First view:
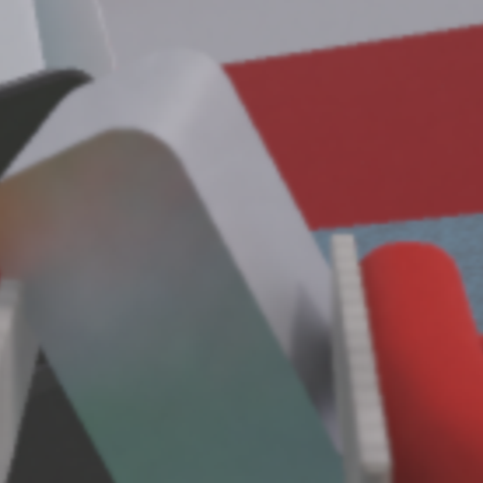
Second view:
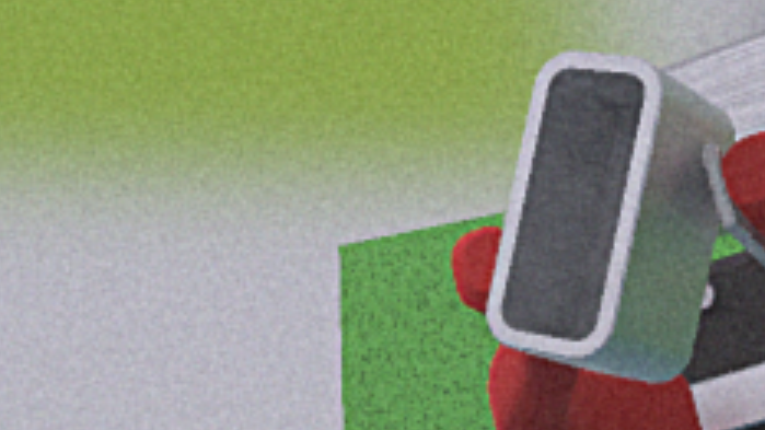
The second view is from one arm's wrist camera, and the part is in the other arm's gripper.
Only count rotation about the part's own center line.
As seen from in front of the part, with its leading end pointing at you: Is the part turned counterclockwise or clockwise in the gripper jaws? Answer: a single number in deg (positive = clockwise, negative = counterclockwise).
28
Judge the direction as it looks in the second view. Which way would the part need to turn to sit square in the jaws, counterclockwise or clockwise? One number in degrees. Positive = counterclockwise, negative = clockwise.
28
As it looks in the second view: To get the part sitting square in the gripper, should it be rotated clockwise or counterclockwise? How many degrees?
counterclockwise, 28°
